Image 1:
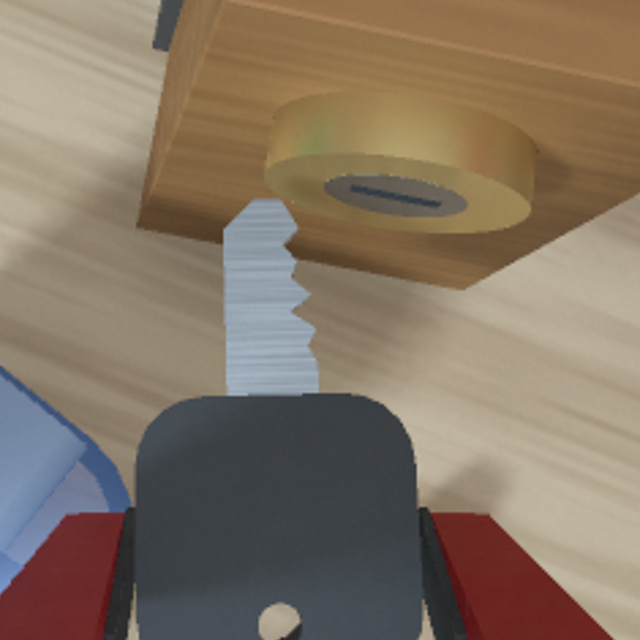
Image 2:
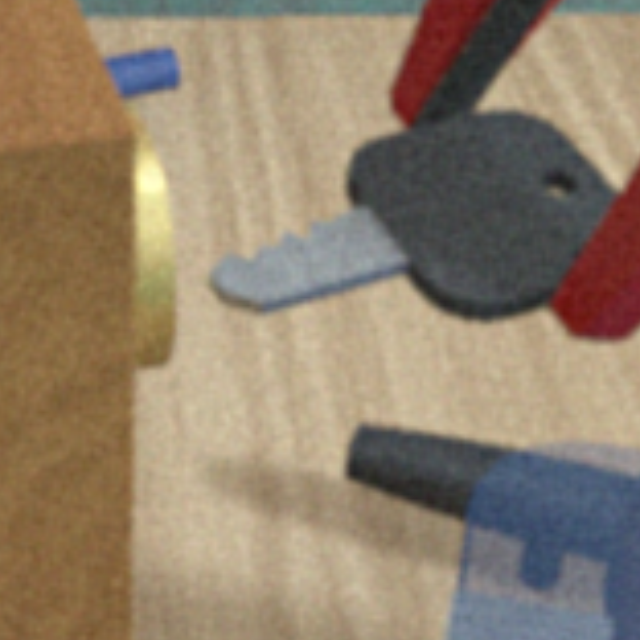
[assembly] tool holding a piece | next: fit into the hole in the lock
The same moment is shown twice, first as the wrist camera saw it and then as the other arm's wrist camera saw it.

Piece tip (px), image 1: (266, 201)
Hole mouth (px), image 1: (395, 196)
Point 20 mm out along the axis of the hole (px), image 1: (368, 389)
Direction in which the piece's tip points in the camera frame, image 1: [-0.02, -0.97, 0.25]
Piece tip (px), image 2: (214, 287)
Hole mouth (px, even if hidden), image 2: (143, 235)
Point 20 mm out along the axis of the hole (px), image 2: (327, 210)
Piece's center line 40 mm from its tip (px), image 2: (554, 192)
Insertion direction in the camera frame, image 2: [-0.96, 0.11, -0.26]
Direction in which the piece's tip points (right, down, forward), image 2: [-0.89, 0.21, -0.40]
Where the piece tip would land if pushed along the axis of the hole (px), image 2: (176, 292)
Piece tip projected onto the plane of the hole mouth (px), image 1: (272, 165)
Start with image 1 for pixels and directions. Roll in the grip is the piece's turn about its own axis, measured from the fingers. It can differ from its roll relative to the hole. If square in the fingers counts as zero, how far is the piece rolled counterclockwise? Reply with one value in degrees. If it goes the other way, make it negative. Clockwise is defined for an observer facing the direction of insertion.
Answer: 0
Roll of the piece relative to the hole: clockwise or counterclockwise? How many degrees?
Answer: Counterclockwise, 9°
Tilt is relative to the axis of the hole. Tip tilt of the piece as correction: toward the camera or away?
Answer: As correction, the tip should be tilted 2° away from the camera.
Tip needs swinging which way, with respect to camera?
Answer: Away from the camera.
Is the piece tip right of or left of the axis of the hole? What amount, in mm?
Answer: Left, 12.7 mm
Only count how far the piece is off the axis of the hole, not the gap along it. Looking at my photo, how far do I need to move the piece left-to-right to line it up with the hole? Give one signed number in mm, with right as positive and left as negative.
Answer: +12.7 mm
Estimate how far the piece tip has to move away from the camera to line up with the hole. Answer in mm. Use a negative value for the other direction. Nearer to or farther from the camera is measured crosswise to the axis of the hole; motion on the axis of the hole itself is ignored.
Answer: 4.7
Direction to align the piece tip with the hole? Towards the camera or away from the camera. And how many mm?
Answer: Away, 4.7 mm
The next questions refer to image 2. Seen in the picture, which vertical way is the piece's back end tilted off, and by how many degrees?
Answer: Up, 7°
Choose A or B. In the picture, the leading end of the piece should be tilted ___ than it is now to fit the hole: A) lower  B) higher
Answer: B
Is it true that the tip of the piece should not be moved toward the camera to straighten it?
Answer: Yes
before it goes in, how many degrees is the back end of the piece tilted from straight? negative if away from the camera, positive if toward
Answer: -8°
